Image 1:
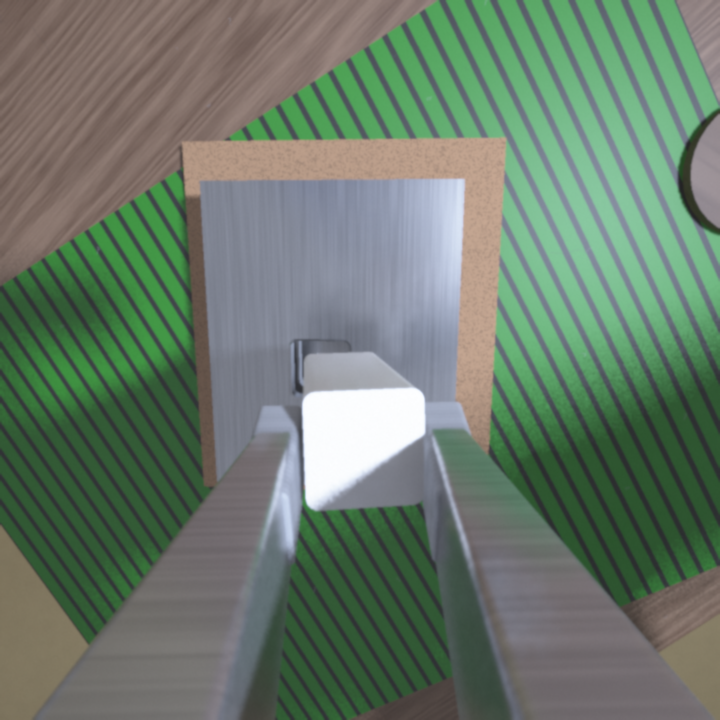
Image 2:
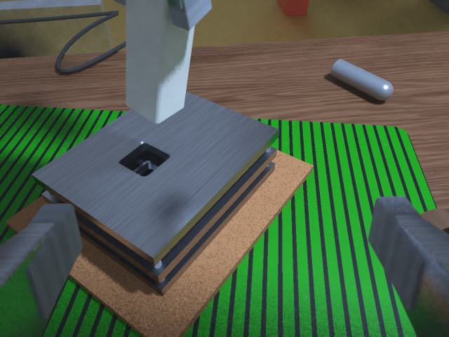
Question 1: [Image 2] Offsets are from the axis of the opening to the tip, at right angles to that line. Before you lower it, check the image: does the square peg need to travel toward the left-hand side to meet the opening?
Yes

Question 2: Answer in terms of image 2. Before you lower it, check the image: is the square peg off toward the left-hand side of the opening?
No

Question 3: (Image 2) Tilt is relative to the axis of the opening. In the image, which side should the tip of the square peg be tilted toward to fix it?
Right

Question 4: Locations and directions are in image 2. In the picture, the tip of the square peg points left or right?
left

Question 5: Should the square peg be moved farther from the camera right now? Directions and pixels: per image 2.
Yes

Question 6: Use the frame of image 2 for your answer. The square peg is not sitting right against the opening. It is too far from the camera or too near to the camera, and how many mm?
Too near to the camera, by 8.2 mm.

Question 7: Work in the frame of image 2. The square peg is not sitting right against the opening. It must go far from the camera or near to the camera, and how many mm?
Far from the camera, by 8.2 mm.

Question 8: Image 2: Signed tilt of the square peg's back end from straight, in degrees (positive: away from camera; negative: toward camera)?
-4°

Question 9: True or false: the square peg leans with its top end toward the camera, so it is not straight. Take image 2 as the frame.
True

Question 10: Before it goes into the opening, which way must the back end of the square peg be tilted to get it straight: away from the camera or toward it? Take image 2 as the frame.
The back end must be tilted 4° away from the camera.
